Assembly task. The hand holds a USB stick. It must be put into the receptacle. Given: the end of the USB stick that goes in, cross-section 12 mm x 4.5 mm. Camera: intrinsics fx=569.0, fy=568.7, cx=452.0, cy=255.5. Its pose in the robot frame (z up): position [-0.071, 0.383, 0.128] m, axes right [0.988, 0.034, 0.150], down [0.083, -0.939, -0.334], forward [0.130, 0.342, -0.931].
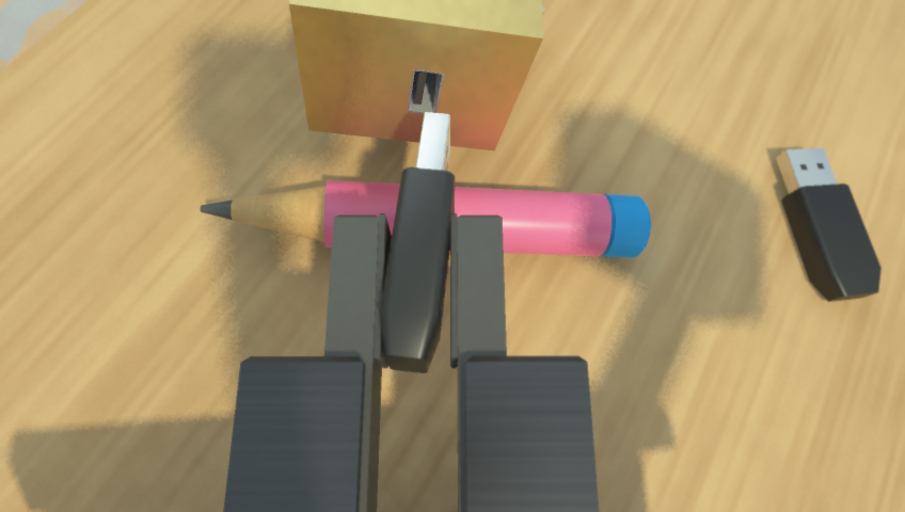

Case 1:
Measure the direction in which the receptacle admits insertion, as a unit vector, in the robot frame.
[0.00, 1.00, 0.00]
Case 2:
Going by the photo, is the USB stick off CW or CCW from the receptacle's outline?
It's off 8° CCW.
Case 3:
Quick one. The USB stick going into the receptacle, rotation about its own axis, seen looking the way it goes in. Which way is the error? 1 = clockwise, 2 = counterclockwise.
2
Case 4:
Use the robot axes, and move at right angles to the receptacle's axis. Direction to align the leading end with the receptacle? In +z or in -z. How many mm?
-z, 1.7 mm
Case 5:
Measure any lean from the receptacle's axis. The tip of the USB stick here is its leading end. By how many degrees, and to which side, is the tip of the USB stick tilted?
4° to the right
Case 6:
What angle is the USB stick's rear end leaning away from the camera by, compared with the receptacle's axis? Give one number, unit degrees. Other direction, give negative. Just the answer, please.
-2
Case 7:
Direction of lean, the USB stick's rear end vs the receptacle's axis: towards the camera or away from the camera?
towards
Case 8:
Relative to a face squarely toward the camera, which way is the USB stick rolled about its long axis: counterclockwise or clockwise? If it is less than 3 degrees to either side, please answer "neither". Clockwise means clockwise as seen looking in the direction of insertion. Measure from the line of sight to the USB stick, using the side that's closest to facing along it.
counterclockwise
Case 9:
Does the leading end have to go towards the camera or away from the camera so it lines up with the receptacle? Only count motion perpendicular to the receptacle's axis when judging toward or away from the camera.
away
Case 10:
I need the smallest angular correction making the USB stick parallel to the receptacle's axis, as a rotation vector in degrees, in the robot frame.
[2, 0, 4]
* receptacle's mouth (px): (425, 93)
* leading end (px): (437, 132)
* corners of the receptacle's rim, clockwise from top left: (414, 70), (442, 74), (434, 113), (409, 110)
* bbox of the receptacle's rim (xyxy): [409, 70, 442, 113]
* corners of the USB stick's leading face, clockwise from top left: (424, 110), (450, 113), (450, 152), (426, 150)
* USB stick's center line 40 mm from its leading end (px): (408, 351)
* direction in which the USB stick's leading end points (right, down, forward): [0.10, -0.92, 0.39]
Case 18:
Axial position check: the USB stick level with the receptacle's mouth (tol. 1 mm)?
no
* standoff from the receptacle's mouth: 9.3 mm
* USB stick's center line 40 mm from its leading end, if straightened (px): (426, 355)
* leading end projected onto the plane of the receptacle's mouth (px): (440, 89)
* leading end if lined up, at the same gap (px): (422, 136)
